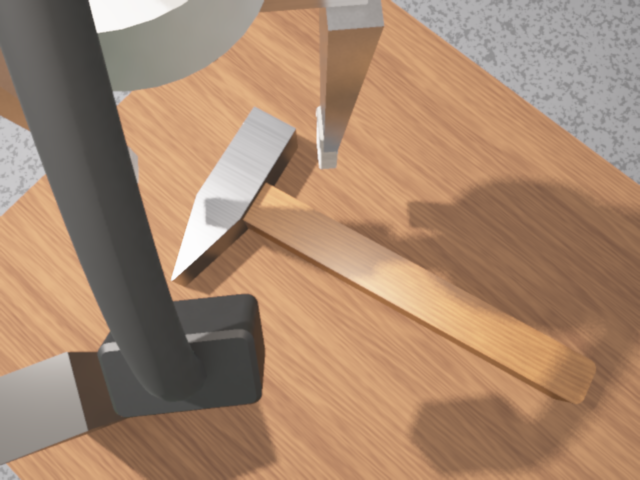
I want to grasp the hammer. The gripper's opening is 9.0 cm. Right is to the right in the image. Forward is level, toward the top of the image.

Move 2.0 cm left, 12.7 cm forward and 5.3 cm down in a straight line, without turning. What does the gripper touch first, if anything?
Nothing
